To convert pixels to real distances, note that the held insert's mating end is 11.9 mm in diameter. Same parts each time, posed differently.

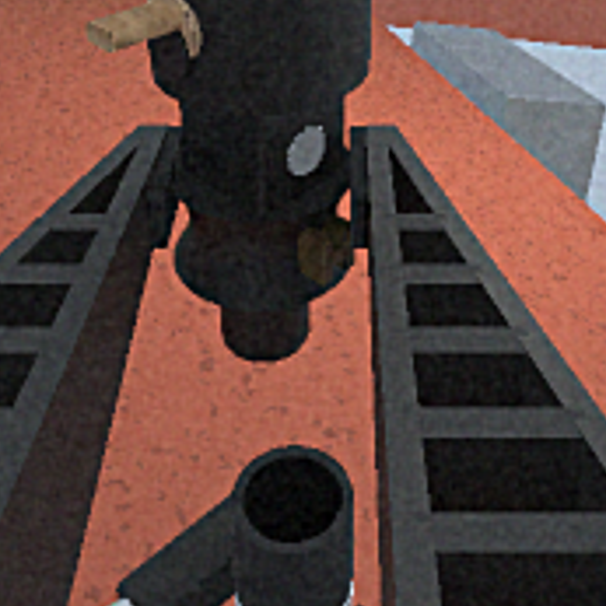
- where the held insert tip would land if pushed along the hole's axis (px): x=269, y=465

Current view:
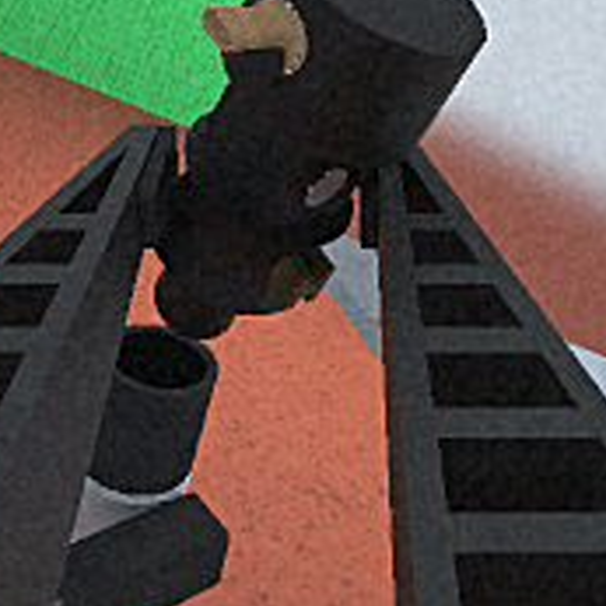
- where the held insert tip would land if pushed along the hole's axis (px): x=176, y=362

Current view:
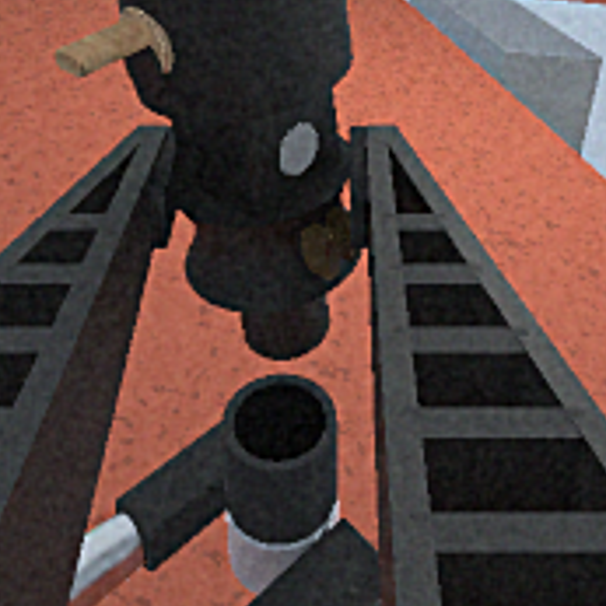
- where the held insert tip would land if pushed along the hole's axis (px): x=289, y=435

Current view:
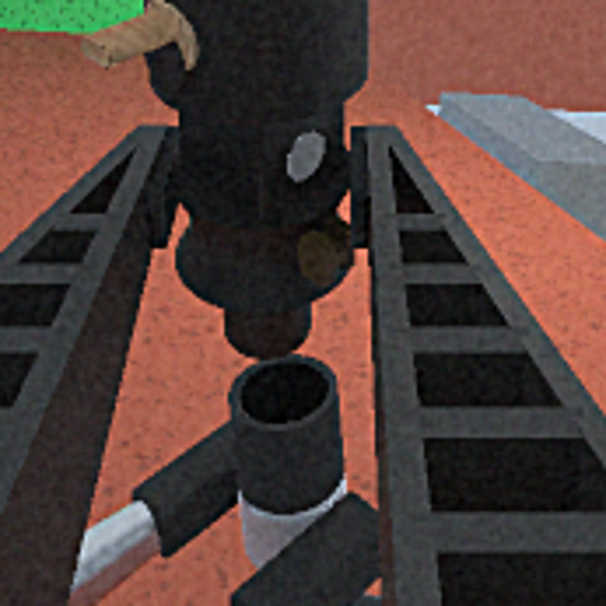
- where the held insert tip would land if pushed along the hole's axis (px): x=279, y=444

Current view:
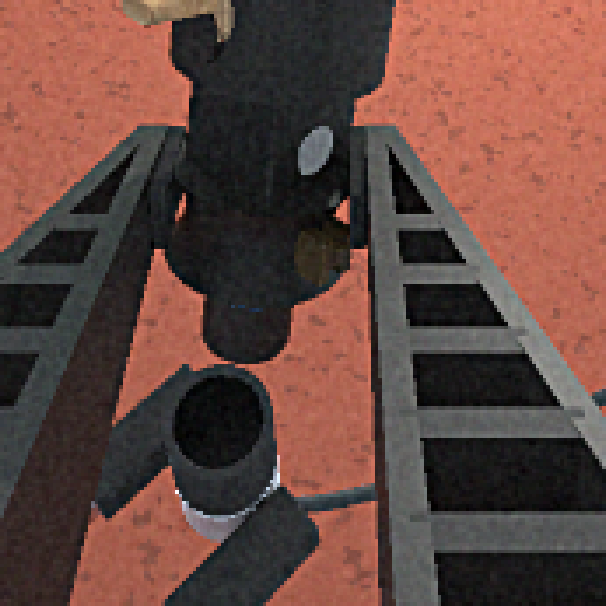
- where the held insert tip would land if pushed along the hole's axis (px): x=255, y=420

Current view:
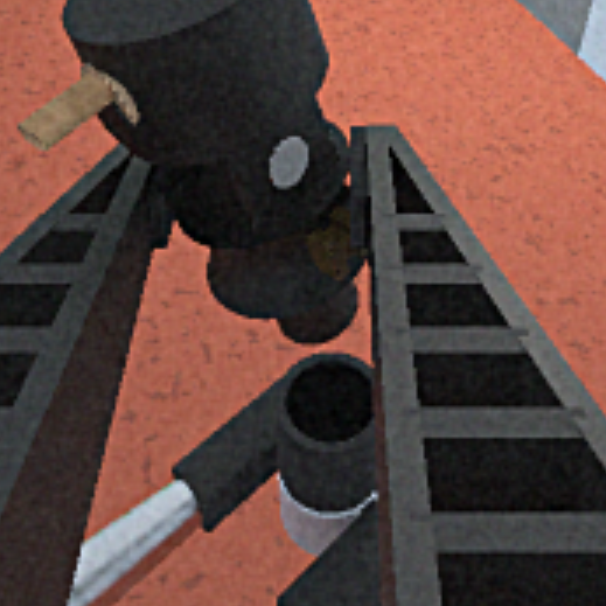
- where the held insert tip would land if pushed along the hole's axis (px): x=320, y=409

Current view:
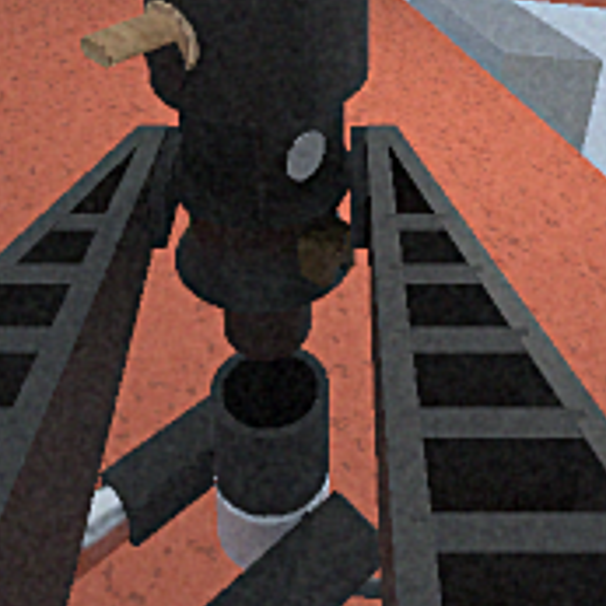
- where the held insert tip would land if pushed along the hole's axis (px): x=269, y=387

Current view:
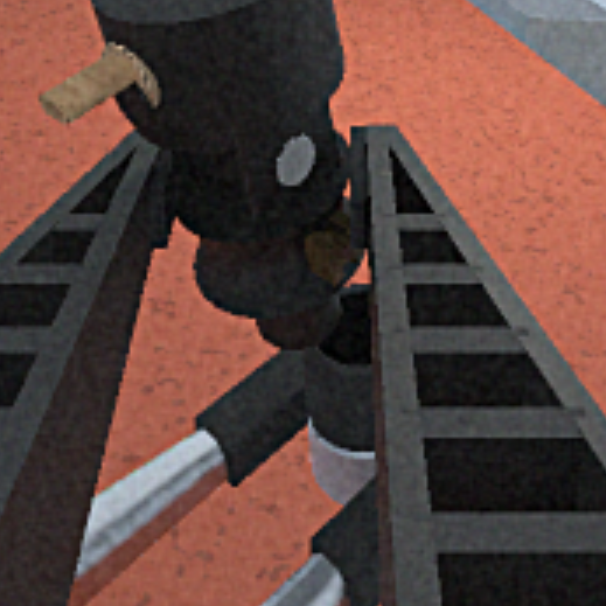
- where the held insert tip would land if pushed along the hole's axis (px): x=301, y=334
